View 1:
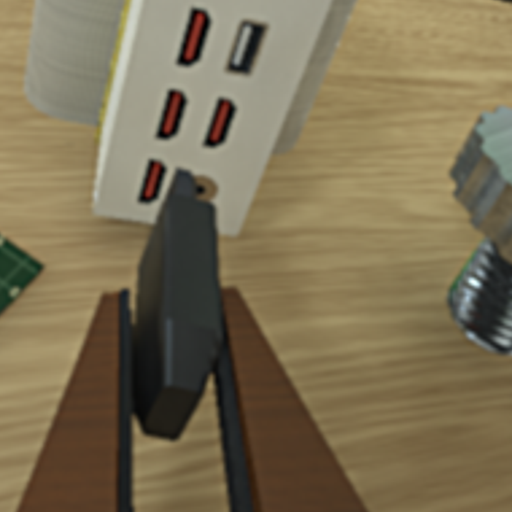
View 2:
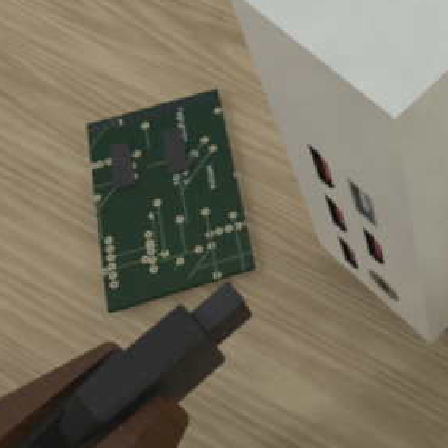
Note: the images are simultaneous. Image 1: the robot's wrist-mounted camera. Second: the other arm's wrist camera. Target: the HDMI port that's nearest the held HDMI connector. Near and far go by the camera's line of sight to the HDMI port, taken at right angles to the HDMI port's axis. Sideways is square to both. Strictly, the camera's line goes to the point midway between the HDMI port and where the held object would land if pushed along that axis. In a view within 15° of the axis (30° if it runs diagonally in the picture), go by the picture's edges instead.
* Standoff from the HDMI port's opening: 0.0255 m
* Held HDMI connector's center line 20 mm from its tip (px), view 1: [174, 292]
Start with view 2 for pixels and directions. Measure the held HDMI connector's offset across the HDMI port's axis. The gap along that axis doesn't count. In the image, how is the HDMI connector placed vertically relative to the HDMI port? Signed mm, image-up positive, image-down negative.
+0.8 mm
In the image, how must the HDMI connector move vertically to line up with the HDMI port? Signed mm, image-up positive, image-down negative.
-0.8 mm
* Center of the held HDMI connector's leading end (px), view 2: [241, 300]
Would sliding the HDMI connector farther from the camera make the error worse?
No
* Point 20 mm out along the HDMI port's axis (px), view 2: [265, 283]
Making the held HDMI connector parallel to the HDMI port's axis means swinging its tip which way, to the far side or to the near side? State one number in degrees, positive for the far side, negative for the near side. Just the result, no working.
+1
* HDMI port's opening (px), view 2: [336, 215]
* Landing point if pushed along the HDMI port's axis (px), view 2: [335, 211]
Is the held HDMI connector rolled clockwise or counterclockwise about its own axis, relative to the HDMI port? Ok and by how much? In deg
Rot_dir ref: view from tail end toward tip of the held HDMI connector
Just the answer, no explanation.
Clockwise, 4°
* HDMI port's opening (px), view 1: [172, 115]
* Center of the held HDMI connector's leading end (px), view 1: [177, 196]
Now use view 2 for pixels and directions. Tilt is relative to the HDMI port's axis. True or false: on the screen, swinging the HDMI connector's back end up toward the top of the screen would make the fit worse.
True
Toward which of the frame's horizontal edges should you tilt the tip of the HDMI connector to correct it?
Toward the top edge
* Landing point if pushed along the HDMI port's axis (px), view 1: [173, 109]
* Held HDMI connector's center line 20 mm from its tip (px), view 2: [157, 372]
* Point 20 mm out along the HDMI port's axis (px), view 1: [174, 181]
